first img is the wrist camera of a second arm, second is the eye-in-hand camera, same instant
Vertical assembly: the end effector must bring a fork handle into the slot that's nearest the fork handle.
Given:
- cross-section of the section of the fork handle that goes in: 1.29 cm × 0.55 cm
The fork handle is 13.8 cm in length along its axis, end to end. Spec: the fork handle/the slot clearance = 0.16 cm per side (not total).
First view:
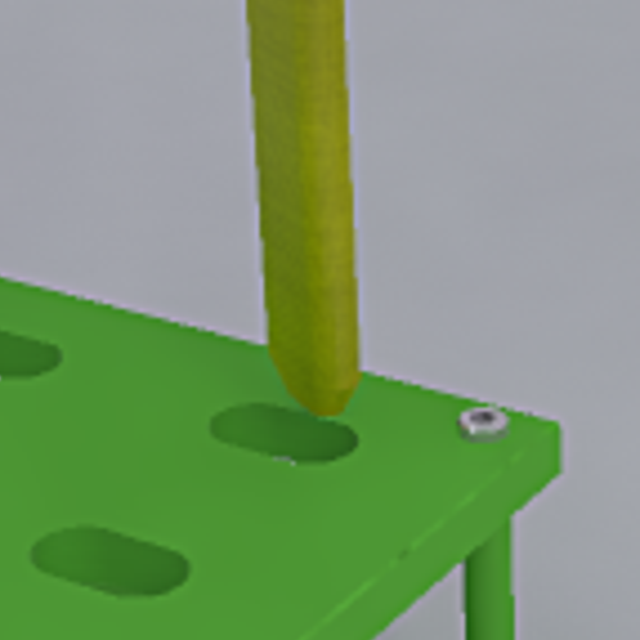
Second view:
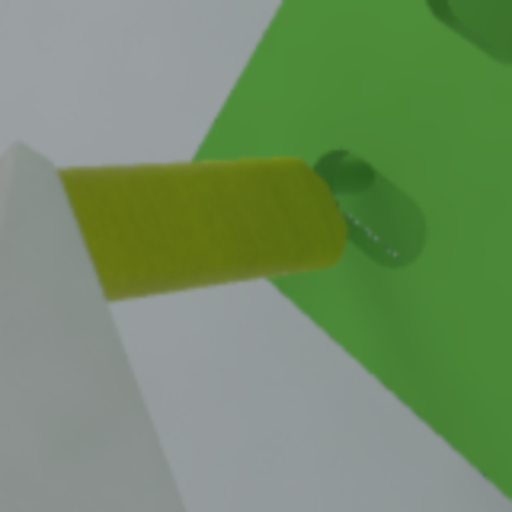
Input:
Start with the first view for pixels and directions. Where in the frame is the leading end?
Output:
(316, 400)
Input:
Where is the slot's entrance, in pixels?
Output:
(282, 433)
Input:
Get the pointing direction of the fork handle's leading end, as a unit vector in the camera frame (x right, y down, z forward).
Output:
[0.04, 0.92, 0.39]
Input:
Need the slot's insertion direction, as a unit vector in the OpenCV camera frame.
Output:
[0.04, 0.92, 0.39]
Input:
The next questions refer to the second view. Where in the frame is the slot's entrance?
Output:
(366, 208)
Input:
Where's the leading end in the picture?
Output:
(325, 209)
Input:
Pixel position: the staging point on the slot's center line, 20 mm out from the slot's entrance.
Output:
(276, 218)
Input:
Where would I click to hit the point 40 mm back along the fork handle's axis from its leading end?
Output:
(115, 231)
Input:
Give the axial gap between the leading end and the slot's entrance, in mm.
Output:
3 mm
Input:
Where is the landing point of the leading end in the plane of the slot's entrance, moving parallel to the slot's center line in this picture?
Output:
(339, 208)
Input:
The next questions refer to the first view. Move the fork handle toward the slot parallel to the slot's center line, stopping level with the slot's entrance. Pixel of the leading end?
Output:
(317, 430)
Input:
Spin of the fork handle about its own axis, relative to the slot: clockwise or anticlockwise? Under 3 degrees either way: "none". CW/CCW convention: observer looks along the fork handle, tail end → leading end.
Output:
clockwise
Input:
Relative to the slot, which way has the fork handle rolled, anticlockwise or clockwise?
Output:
clockwise
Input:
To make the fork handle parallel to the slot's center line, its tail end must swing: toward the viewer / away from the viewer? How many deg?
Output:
0 degrees
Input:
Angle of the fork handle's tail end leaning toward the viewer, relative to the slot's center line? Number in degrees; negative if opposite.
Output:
0
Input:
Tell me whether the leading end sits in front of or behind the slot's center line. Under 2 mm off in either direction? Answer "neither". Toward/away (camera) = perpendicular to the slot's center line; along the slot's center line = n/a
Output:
neither
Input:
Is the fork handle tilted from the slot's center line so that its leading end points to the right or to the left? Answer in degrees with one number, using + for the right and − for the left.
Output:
0
